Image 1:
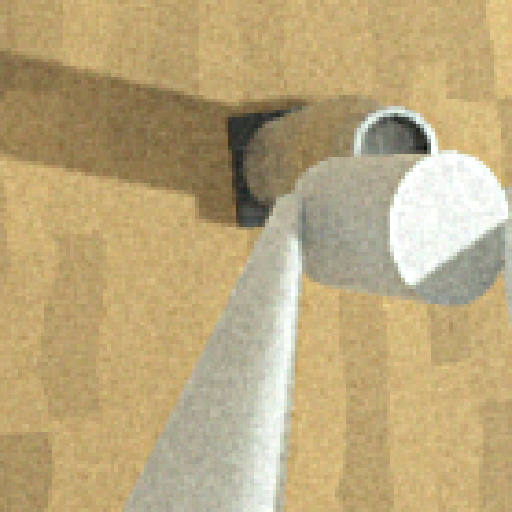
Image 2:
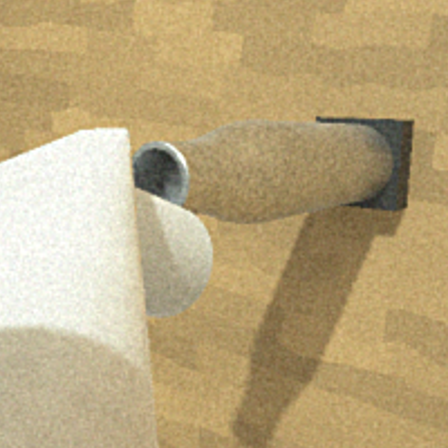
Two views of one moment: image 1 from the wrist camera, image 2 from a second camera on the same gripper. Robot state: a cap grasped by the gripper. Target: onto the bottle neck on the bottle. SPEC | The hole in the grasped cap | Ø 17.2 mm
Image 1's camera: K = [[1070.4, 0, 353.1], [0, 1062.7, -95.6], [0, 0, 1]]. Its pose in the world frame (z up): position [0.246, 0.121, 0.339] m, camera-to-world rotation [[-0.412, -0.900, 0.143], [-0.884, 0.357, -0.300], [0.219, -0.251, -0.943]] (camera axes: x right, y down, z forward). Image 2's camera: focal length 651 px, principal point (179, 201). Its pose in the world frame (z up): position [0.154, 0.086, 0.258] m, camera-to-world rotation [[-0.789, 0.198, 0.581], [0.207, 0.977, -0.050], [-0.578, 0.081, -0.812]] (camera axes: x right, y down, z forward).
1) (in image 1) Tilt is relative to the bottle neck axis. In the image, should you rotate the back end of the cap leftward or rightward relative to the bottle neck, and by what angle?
Leftward, 18°

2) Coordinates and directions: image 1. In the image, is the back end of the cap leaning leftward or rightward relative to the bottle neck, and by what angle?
Rightward, 18°

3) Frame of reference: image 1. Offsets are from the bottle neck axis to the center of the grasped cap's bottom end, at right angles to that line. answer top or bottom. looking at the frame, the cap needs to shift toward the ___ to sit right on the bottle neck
top

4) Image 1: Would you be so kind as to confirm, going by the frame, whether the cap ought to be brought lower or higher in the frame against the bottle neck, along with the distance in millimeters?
Higher, 11.2 mm

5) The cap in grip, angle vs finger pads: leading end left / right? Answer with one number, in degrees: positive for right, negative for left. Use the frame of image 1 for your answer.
-33
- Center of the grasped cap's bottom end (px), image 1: (340, 221)
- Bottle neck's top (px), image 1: (396, 151)
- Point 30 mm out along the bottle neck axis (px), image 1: (449, 145)
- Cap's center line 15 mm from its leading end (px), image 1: (391, 224)
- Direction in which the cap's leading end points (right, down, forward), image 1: [-0.52, 0.22, 0.83]
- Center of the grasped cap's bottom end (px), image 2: (163, 261)
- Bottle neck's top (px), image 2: (155, 180)
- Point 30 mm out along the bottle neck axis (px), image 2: (41, 191)
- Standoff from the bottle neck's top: 9.4 mm
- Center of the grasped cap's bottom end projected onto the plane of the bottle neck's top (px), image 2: (193, 253)
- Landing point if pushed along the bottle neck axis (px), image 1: (328, 219)
